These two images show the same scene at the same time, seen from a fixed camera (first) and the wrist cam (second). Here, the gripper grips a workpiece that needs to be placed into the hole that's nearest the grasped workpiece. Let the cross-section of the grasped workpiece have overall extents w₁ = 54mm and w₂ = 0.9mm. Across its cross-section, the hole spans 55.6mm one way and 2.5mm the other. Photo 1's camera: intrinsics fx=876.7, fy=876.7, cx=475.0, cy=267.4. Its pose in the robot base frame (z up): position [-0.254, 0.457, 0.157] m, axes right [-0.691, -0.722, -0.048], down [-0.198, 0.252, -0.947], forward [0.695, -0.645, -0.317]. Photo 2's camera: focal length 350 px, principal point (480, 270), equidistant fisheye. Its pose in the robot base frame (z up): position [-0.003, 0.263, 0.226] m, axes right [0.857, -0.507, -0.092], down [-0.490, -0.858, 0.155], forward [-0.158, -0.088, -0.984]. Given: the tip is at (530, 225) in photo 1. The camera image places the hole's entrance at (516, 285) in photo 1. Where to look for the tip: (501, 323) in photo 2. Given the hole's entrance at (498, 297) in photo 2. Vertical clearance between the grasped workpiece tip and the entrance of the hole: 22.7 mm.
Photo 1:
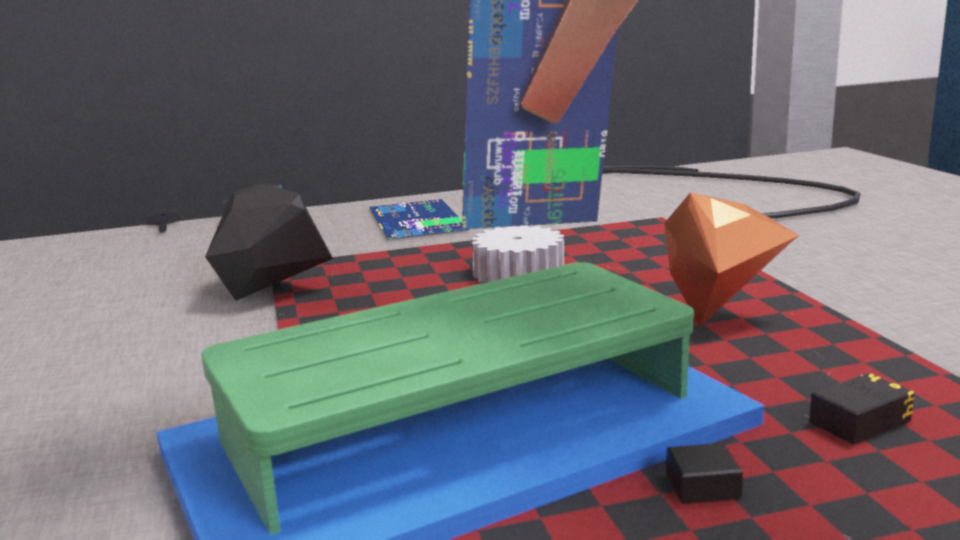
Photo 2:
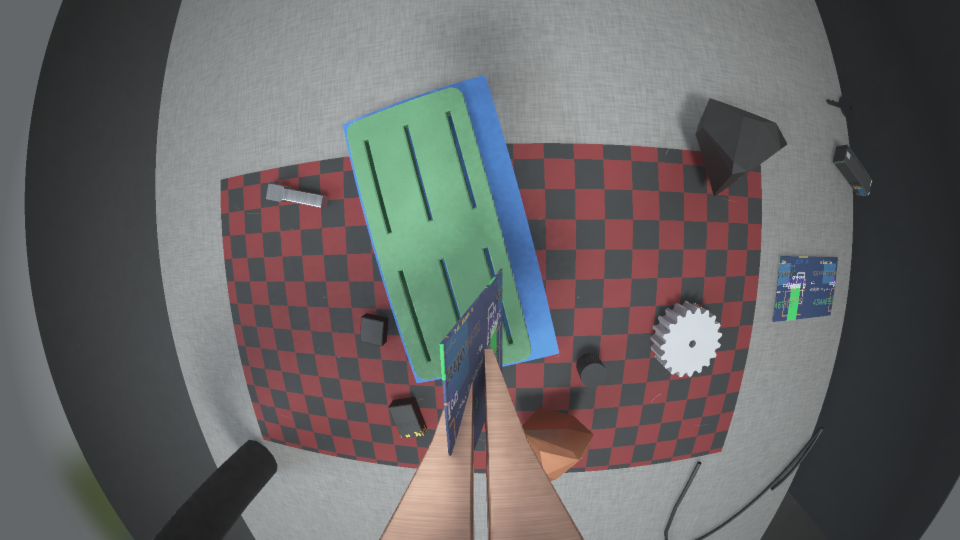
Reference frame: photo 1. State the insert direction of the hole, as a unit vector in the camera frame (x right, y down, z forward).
[0.05, 0.95, 0.32]
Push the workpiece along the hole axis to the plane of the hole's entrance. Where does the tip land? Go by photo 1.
(532, 281)
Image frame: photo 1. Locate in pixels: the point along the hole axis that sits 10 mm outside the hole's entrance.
(515, 261)
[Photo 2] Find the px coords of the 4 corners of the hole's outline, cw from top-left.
(483, 248), (487, 247), (513, 343), (509, 344)
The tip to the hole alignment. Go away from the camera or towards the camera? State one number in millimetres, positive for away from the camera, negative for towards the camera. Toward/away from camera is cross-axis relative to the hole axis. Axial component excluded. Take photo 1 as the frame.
-4.3
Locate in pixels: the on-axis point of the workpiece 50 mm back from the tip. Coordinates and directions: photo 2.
(478, 372)
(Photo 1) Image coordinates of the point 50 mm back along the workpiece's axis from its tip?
(539, 96)
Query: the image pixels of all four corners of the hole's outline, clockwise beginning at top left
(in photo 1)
(450, 299), (573, 271), (577, 272), (453, 301)
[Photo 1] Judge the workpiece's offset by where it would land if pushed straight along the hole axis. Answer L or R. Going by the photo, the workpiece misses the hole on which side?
R
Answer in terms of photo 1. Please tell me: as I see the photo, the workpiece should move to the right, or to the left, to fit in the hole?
To the left
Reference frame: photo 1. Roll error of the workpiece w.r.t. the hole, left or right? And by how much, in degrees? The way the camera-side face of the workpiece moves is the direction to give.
Left, 14.7 degrees
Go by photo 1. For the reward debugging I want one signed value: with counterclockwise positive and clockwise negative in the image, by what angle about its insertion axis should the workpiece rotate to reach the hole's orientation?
14.7°
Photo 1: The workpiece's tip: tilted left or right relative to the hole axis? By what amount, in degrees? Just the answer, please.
Left, 5.2 degrees
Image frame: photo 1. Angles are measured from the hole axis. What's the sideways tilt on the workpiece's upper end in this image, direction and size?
Right, 5.2°
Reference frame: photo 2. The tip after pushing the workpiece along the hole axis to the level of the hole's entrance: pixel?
(503, 310)
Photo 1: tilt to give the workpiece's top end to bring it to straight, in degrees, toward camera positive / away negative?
-6.4°
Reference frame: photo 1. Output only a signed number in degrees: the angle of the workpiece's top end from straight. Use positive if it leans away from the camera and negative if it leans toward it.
-6.4
